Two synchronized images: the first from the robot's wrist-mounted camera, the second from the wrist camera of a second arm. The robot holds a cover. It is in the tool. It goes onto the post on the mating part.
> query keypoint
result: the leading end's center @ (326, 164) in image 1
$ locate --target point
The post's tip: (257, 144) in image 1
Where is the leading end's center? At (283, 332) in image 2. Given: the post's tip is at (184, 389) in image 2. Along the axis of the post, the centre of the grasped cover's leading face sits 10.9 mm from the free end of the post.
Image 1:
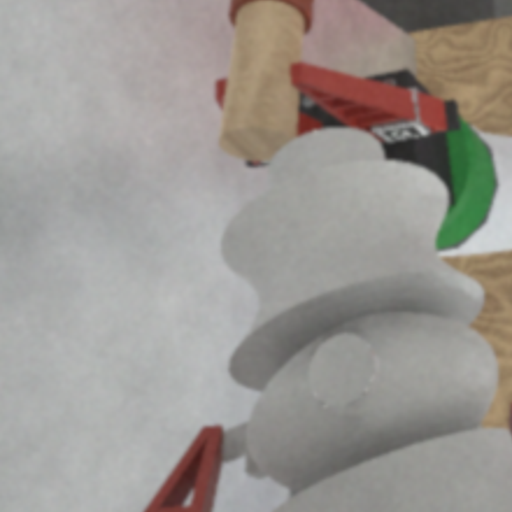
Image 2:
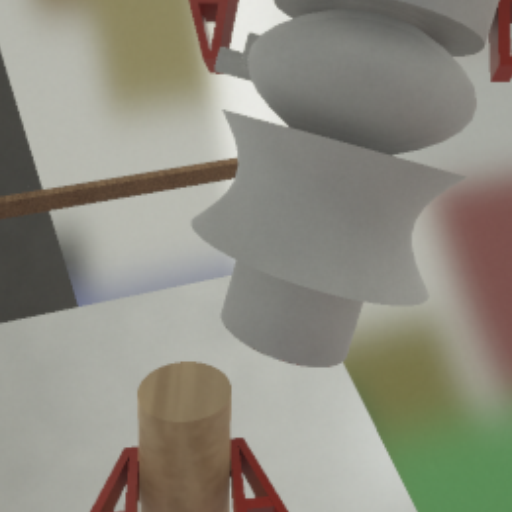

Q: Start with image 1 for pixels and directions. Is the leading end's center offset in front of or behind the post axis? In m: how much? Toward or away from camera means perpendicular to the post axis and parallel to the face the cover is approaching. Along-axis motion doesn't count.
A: 0.0125 m in front
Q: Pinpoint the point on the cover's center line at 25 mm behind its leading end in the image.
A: (346, 254)
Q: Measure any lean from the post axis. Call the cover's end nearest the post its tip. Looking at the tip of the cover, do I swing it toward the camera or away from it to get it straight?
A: Toward
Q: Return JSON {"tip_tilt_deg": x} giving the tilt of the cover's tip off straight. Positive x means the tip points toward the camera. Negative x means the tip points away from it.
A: {"tip_tilt_deg": -11}
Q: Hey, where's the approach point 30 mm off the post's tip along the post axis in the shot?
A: (245, 256)
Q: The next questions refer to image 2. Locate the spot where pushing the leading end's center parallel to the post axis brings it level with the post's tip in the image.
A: (281, 376)
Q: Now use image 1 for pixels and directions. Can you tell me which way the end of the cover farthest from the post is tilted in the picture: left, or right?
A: Right
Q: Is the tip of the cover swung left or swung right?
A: It's swung left.
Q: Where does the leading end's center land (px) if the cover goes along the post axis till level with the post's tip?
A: (327, 125)
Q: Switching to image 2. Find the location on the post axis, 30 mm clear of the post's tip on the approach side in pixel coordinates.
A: (184, 257)
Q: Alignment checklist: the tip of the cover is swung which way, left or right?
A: left
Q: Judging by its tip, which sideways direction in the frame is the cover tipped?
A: Left
